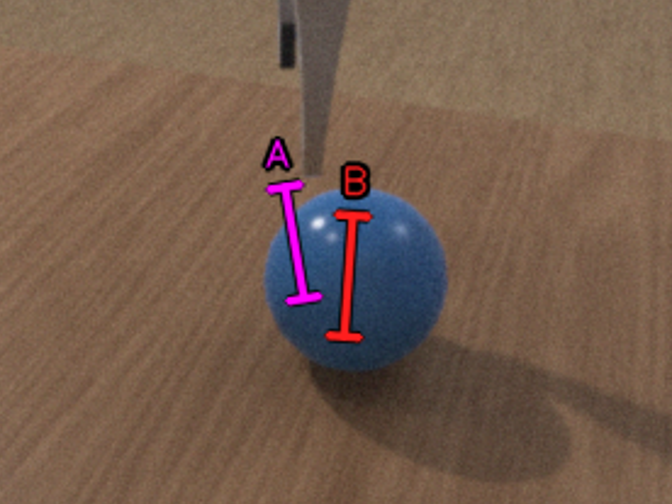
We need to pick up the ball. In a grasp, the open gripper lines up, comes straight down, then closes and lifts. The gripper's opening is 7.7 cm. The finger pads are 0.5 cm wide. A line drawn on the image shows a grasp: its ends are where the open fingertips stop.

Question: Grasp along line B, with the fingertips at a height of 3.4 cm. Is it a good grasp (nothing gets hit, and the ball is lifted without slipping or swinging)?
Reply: Yes
